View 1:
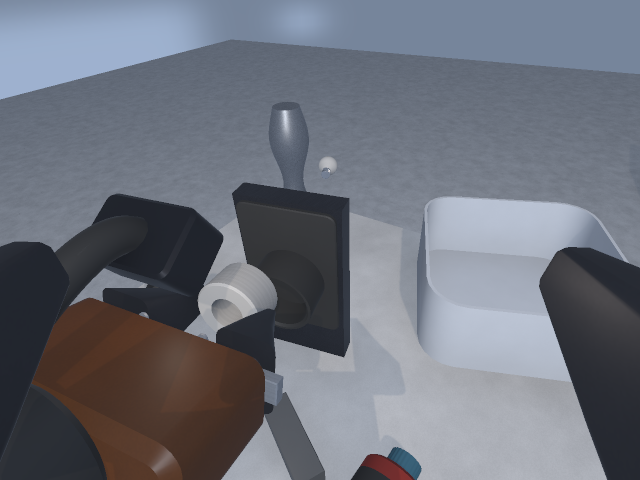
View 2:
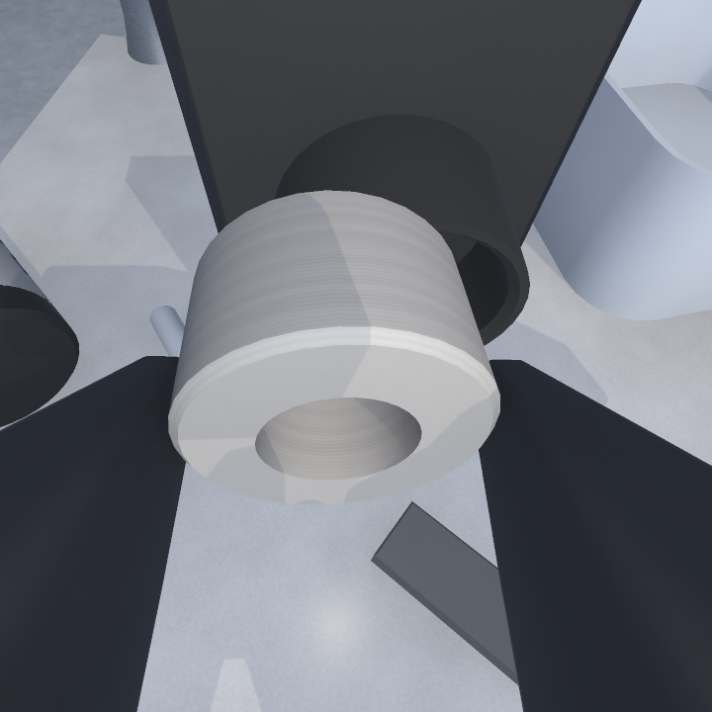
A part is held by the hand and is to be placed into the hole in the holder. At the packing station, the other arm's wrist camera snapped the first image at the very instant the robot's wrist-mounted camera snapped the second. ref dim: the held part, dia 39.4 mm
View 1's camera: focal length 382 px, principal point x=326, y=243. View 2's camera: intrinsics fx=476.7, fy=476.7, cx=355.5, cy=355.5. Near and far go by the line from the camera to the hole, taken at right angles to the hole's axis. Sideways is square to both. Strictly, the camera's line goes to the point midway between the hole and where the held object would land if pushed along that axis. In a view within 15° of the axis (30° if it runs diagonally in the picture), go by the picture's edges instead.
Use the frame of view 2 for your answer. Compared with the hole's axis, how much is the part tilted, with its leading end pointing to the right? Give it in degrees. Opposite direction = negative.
-2

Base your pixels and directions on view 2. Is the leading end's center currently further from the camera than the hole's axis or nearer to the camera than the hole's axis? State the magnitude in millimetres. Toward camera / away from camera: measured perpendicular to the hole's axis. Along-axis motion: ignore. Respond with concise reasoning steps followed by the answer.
View 2: leading end at x=329, y=307, hole at x=399, y=314
View 1: leading end at x=247, y=290, hole at x=276, y=303
Let g be the gap along the axis, d the offset away from view 2's camera, and s the offset to the right in view 2
s ≈ -11.6 mm
In view 2 it looks -2.6 mm out along the axis: 0.83 g + 0.55 d + 0.04 s = -2.6
In view 1 it looks -18.5 mm across the axis (right is positive): 0.57 d + 0.82 s = -18.5
Solving: g = 7.9 mm, d = -15.8 mm
So: nearer, 15.8 mm

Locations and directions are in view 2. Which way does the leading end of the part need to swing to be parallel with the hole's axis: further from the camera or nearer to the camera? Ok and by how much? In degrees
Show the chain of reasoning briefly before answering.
Leading end at x=329, y=307
20 mm back along its center line: x=337, y=421
If it were straight, that would be at x=335, y=432
The difference has a component of 9.5 px nearer to the camera
At about 2.91 px/mm, that's 9.5 / 2.91 = 3.3 mm
Its back end leans asin(3.3 / 20) = 9° that way, so its leading end points further from the camera
So: nearer, 9°
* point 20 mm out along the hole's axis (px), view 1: x=261, y=326
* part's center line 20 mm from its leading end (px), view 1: x=230, y=310
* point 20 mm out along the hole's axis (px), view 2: x=412, y=413
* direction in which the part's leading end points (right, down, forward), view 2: [-0.09, -0.77, 0.63]
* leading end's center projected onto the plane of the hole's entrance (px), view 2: x=327, y=266
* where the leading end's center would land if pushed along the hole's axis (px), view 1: x=254, y=282

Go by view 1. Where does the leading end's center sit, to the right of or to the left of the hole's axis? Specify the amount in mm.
left, 18.7 mm

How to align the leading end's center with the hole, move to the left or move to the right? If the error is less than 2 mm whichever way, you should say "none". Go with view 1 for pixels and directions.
right

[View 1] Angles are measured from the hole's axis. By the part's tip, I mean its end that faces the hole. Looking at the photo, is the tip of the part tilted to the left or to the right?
To the right.

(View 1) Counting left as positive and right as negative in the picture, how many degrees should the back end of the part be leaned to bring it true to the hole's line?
-4°
